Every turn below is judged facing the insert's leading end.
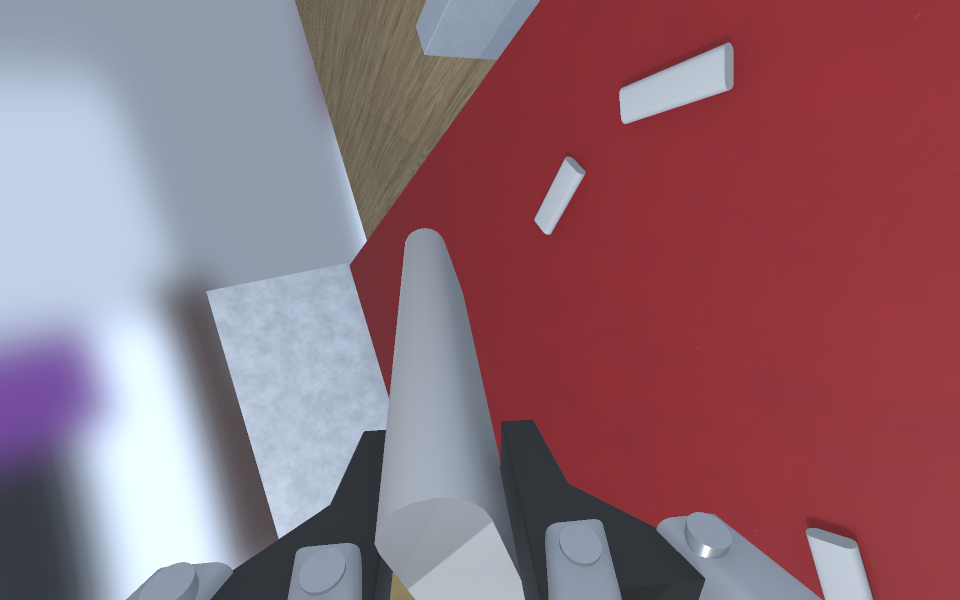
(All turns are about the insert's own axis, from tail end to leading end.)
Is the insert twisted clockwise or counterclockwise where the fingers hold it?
Clockwise
